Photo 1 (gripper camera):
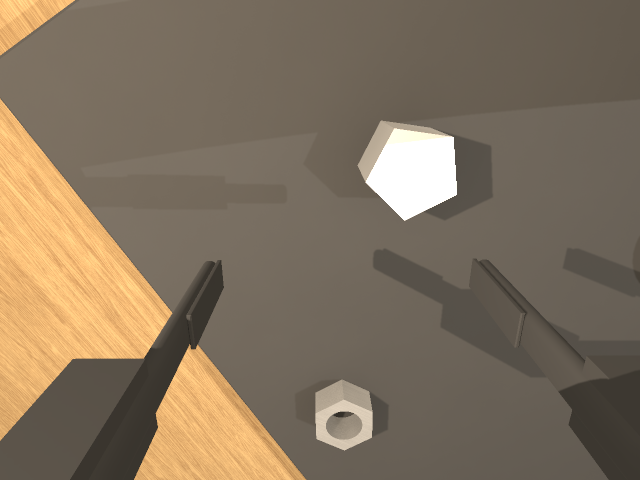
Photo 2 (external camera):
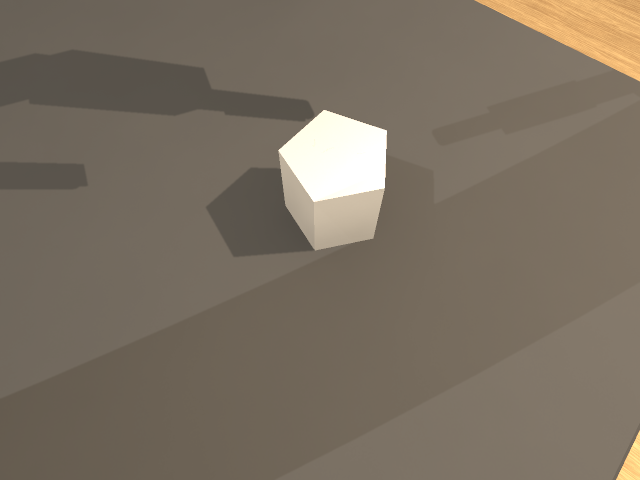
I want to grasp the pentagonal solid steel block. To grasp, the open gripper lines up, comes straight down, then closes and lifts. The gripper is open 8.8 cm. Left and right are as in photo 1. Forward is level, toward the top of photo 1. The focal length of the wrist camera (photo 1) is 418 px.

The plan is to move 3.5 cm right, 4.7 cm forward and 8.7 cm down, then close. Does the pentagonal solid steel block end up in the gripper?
No

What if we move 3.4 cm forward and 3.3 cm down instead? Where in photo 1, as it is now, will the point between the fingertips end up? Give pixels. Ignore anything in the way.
(343, 160)
